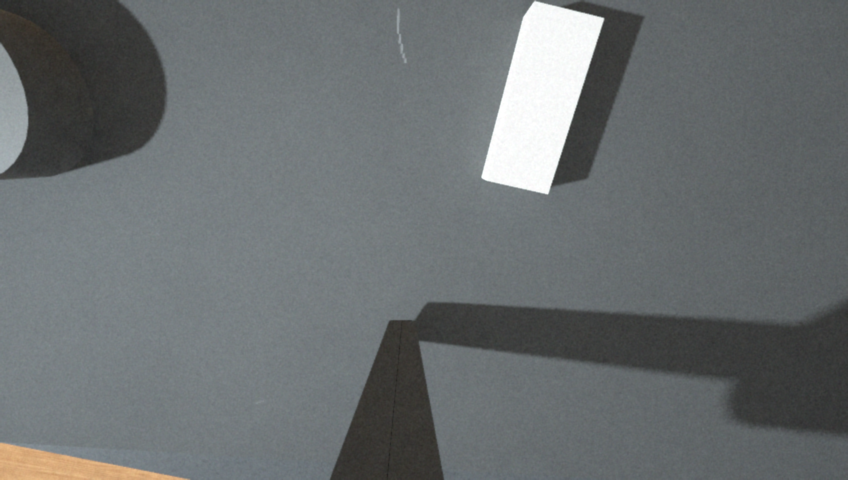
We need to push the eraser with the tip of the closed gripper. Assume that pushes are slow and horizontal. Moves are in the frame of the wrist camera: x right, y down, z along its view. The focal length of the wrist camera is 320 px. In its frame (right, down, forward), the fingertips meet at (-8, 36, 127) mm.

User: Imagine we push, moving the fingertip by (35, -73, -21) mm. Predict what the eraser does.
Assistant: It slides, and turns clockwise by about 10° (seen from above).

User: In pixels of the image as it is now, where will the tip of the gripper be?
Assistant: (506, 127)

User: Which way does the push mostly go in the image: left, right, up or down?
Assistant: up

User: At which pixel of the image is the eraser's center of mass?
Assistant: (535, 107)

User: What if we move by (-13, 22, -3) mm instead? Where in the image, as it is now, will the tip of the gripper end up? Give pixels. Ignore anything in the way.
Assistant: (368, 388)
